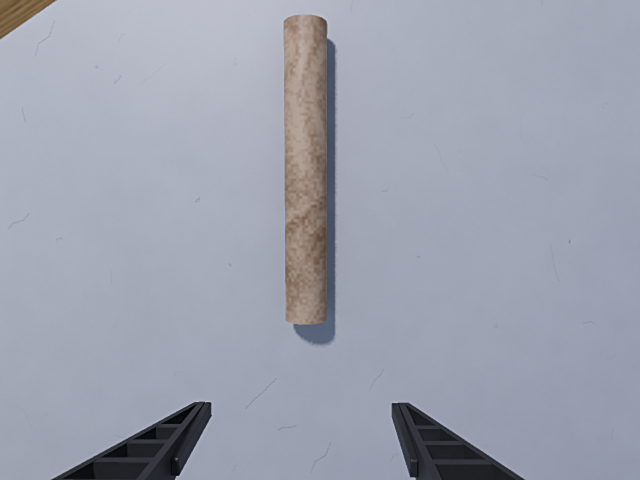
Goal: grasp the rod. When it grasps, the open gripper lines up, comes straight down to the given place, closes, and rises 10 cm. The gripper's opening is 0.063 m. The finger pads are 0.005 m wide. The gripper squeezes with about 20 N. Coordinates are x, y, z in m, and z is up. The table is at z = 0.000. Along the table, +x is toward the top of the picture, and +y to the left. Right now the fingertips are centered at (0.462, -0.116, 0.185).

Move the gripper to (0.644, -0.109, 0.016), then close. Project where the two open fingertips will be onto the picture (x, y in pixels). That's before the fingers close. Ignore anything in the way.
(258, 46) and (349, 45)

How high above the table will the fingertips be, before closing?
0.016 m

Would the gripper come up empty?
No

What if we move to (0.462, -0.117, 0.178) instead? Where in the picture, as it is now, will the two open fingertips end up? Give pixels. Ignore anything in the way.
(218, 400) and (391, 401)

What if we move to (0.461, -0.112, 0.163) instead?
(214, 387) and (372, 388)

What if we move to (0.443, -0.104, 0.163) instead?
(196, 430) and (352, 431)

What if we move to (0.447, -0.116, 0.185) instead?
(212, 450) and (390, 451)

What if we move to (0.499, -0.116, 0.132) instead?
(239, 280) and (375, 280)

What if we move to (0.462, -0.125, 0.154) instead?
(251, 375) and (401, 375)
